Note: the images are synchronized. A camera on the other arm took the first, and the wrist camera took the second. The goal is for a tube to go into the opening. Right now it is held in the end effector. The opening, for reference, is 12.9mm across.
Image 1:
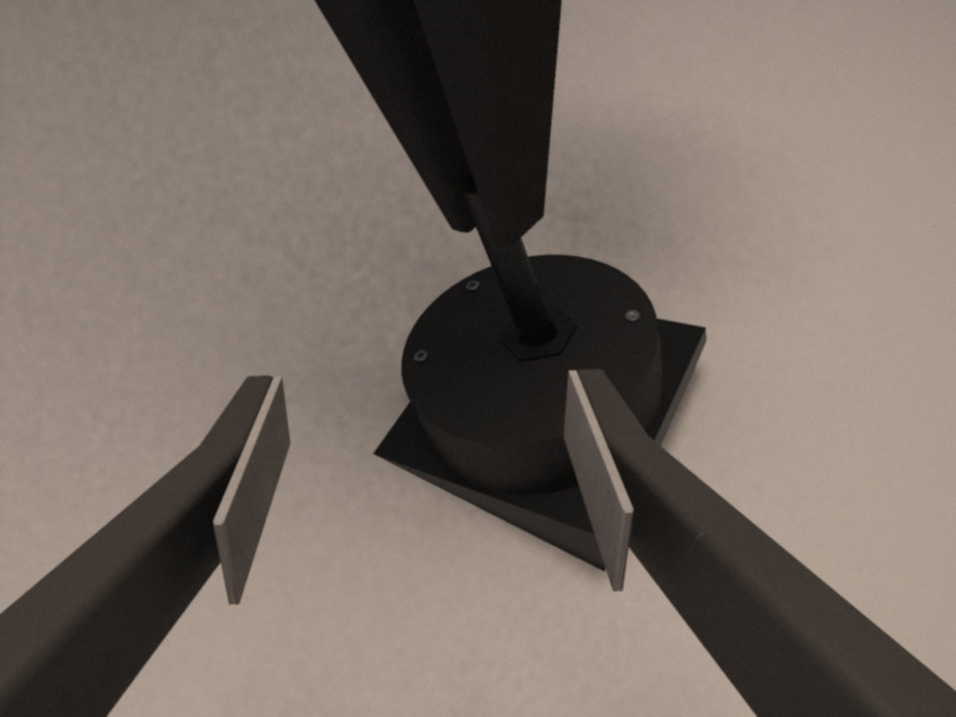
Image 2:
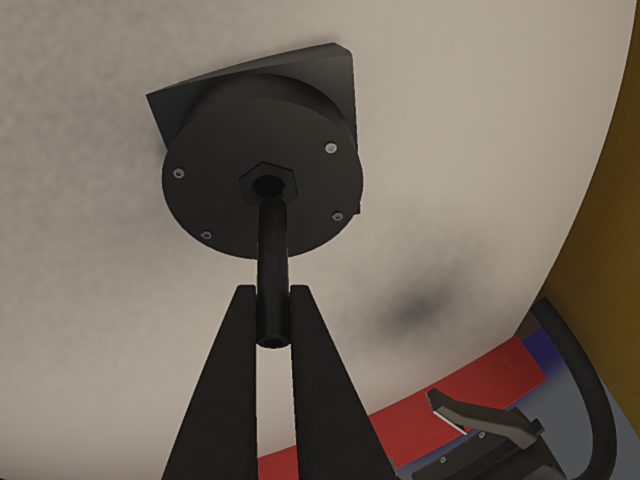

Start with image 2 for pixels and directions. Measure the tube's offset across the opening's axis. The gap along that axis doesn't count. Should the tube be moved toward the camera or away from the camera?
toward the camera
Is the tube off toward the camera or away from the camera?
away from the camera
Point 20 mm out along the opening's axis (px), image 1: (525, 286)
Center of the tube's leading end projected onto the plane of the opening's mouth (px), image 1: (536, 338)
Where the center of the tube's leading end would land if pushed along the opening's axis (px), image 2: (273, 194)
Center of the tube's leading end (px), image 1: (532, 321)
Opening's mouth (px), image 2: (268, 189)
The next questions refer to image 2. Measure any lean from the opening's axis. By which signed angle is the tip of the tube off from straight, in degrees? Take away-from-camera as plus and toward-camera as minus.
-5°
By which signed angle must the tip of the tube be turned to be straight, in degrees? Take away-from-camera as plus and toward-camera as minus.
+5°
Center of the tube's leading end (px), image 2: (272, 206)
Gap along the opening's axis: 8.1 mm
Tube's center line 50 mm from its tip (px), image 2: (273, 319)
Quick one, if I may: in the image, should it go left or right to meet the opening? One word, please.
left
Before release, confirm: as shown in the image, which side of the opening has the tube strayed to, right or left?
Right
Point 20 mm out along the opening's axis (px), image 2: (267, 221)
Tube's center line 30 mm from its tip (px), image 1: (507, 255)
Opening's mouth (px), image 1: (537, 330)
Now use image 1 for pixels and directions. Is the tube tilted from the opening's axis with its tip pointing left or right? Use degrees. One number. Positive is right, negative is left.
4
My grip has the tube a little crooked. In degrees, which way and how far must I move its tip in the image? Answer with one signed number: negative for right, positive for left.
4°
